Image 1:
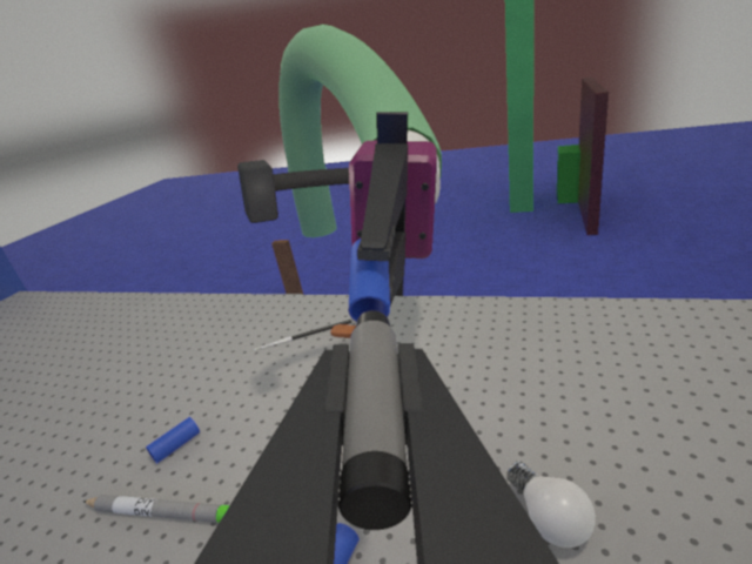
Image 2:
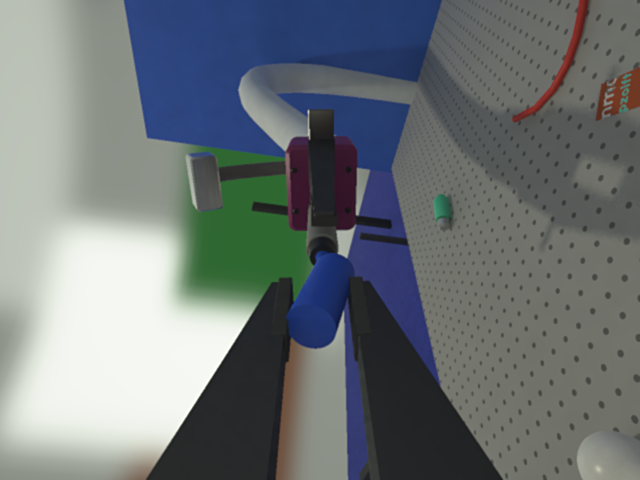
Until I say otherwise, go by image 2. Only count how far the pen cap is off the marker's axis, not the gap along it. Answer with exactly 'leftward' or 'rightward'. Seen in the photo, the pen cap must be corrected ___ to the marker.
leftward
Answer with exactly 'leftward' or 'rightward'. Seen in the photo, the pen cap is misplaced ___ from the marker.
rightward
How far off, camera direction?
1.5 mm too close to the camera.
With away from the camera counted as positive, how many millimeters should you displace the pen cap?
1.5 mm
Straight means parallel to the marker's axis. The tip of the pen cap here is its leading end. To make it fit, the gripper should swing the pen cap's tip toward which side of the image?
Left
